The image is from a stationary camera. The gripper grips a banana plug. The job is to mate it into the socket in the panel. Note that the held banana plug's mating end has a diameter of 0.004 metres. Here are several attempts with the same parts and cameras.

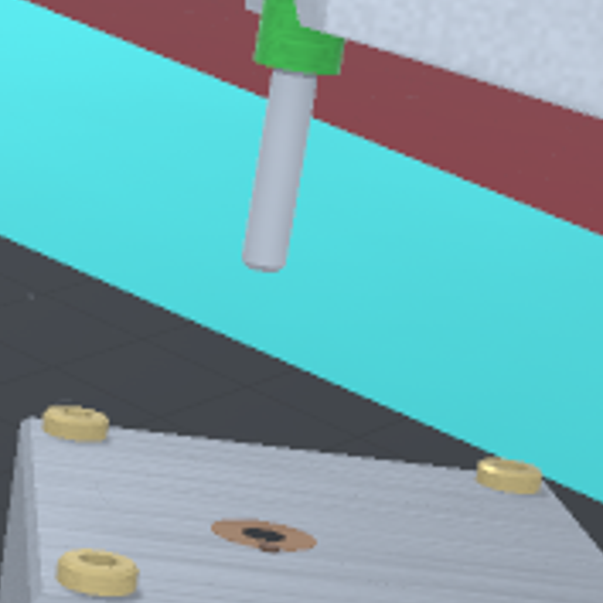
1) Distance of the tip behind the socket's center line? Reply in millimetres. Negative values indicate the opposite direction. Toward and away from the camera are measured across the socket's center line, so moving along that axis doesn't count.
-2
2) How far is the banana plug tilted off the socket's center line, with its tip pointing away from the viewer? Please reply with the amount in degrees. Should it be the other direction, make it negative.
0.6
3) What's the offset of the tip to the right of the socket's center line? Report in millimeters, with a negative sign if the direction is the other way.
-4
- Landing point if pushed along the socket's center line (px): (222,533)

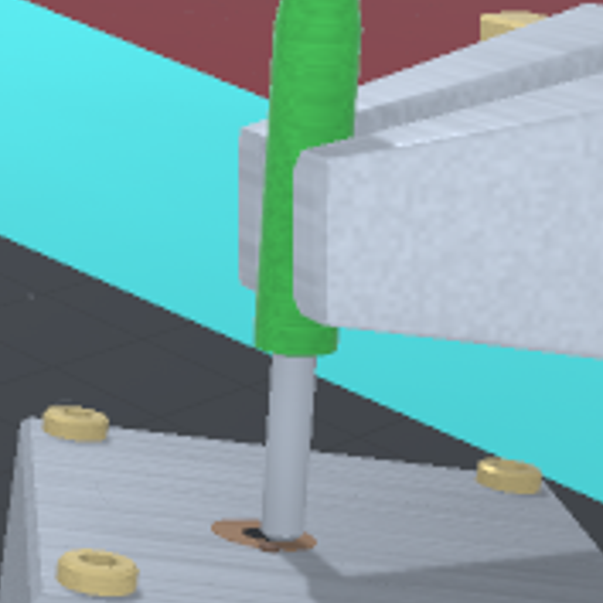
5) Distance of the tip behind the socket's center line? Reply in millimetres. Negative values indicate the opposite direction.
-1
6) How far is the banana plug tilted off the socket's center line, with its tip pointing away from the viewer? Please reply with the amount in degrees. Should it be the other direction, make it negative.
1.9
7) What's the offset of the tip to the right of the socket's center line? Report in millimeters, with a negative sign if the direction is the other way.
2
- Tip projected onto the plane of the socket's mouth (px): (281,540)

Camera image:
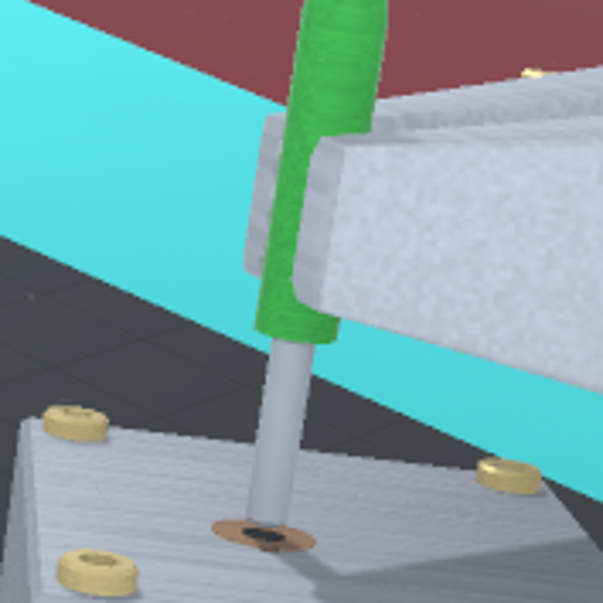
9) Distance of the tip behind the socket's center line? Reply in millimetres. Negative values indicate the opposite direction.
0
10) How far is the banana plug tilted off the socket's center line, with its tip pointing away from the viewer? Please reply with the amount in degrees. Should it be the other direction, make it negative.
0.0
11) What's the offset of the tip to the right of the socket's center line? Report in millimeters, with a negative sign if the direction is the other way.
0
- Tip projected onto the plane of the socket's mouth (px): (263,535)

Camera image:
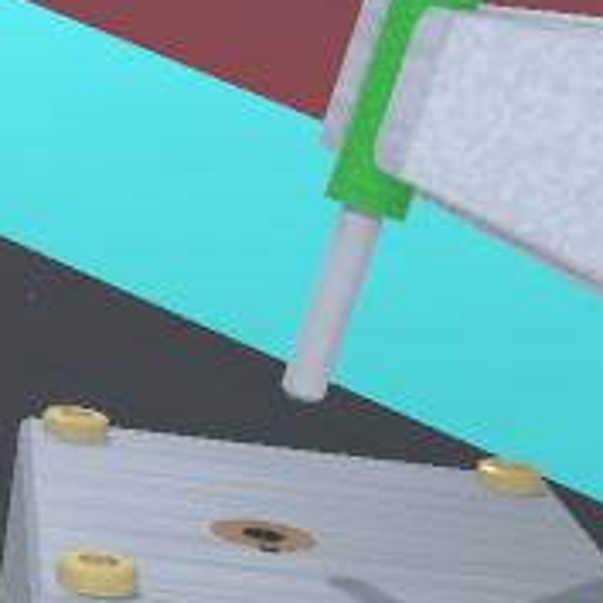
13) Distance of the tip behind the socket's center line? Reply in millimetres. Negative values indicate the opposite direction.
0
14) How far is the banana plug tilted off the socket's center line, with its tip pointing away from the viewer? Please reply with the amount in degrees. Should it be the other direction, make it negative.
-4.1
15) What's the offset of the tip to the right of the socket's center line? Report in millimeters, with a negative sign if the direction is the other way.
1
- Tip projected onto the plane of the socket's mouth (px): (277,537)

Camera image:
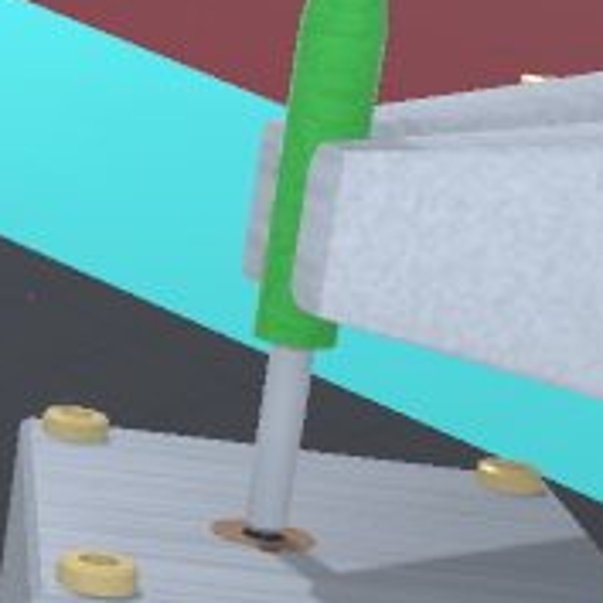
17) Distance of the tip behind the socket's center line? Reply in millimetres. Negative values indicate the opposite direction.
0
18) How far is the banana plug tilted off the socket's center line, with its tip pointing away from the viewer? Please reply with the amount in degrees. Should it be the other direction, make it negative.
0.0
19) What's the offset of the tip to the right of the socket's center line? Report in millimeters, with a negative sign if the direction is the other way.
0
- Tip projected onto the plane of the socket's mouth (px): (263,535)

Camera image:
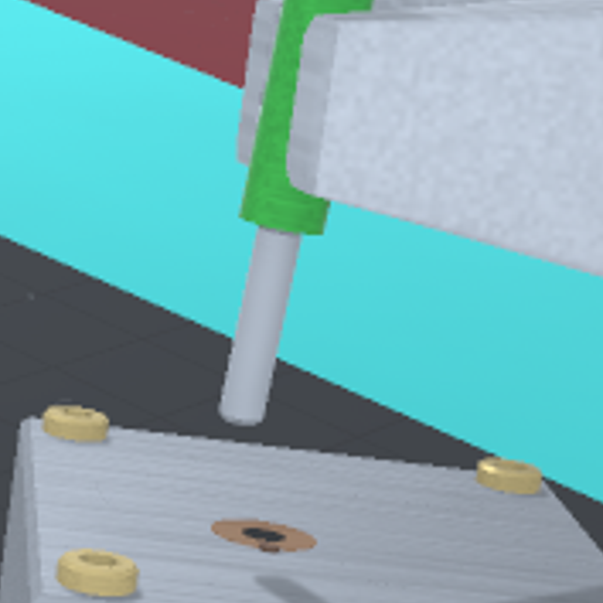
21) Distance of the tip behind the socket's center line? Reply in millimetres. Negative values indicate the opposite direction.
-5
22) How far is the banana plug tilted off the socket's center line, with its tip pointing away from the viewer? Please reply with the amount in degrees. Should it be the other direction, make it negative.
-1.0
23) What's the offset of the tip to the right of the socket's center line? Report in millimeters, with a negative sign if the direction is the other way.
-4
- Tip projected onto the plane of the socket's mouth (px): (221,542)

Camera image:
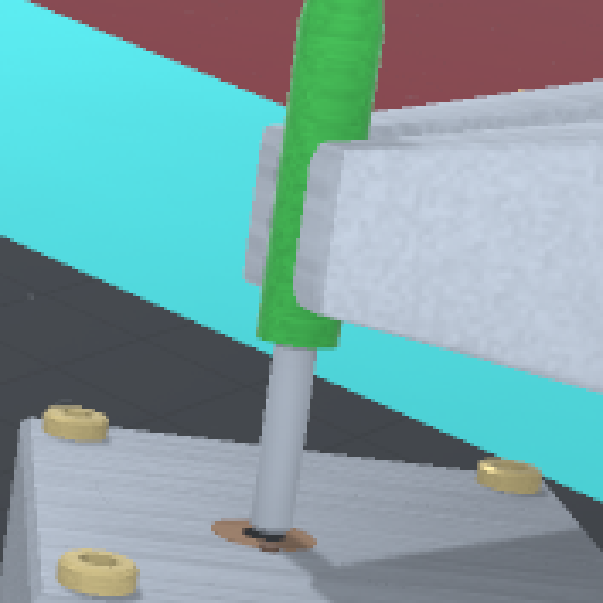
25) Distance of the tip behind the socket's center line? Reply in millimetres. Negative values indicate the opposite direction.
1
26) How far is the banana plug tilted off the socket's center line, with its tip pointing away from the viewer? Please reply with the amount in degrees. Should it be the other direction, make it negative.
-1.8
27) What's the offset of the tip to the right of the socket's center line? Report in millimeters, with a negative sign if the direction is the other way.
1
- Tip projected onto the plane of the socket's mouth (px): (269,533)

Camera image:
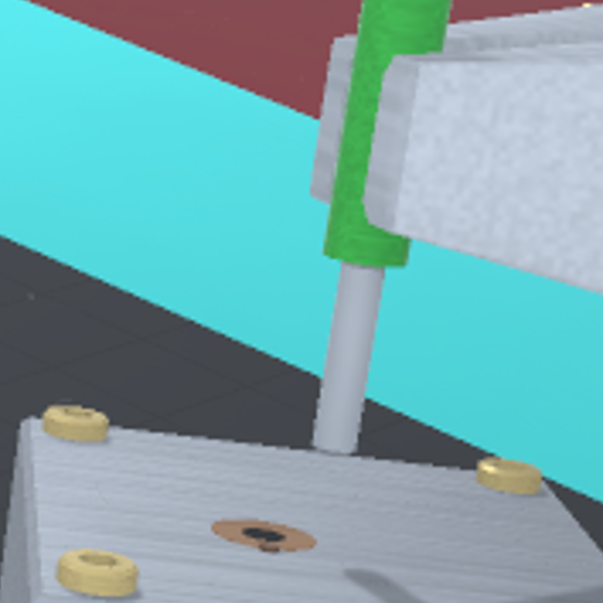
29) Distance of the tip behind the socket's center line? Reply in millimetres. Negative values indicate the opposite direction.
-1
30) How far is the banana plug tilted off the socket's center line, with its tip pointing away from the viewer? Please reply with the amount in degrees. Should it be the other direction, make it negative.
0.0
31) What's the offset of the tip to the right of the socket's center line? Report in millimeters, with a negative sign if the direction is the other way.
5
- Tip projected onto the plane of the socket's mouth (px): (317,545)
